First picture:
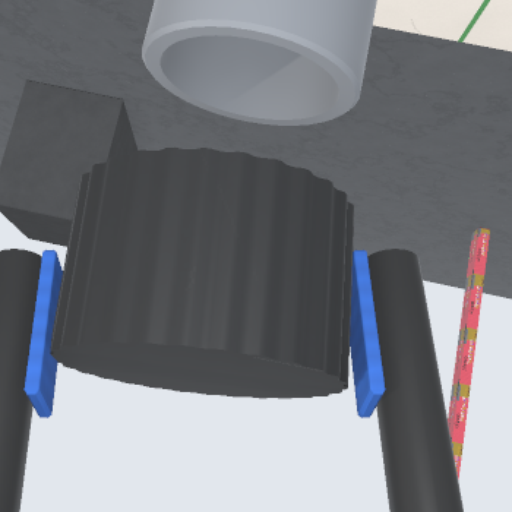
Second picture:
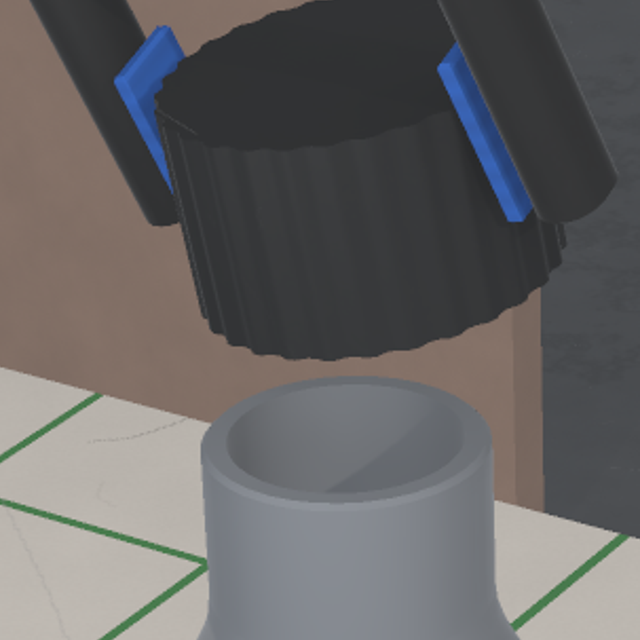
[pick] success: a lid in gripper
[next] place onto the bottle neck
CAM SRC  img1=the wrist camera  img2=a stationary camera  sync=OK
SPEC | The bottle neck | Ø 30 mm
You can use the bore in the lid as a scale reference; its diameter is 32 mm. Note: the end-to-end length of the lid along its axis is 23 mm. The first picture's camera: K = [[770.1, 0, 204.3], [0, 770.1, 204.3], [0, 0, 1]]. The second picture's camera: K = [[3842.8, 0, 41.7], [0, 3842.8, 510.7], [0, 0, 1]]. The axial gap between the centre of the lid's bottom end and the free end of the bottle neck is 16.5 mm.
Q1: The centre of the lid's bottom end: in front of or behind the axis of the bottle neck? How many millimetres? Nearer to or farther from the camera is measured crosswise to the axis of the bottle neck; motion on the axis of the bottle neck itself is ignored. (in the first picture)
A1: Behind, 6 mm
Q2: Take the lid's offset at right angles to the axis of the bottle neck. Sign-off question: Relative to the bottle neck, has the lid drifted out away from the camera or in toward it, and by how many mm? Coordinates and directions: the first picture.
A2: Out away from the camera, 6 mm
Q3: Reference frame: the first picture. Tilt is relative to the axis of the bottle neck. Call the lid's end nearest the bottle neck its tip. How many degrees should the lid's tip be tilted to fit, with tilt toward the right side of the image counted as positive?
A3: 6°
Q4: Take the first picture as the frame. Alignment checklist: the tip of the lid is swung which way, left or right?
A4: left
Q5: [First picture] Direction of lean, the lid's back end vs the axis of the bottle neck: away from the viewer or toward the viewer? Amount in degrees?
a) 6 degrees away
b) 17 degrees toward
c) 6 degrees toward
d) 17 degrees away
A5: c
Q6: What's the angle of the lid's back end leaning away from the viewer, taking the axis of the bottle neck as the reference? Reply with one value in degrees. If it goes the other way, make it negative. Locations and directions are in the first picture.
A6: -6
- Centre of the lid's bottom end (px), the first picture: (215, 207)
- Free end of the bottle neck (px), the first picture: (248, 81)
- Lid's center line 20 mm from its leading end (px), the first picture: (200, 351)
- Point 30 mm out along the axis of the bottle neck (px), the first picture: (200, 297)
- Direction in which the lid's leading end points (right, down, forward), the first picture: [0.10, -0.93, 0.36]
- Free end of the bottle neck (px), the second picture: (345, 437)
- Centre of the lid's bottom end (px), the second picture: (382, 270)
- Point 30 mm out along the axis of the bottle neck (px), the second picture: (333, 168)
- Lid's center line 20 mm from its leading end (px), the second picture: (345, 92)
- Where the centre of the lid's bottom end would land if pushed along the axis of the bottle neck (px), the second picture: (387, 415)
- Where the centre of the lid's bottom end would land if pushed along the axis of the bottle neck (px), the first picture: (239, 98)
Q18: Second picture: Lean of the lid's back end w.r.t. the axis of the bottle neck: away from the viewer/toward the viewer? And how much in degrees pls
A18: Toward, 1 degree
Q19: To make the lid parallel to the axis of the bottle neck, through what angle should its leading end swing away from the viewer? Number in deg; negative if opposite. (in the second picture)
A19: -1
